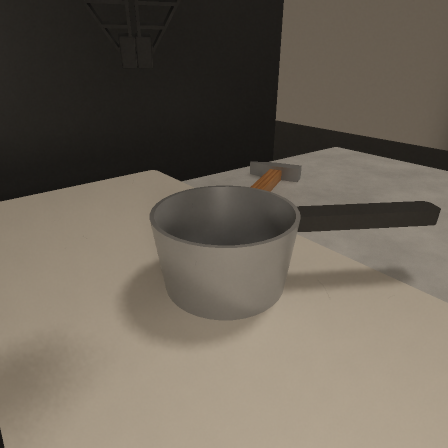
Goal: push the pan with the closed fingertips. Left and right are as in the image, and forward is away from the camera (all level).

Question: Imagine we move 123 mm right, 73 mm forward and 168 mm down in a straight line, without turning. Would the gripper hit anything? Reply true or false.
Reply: true
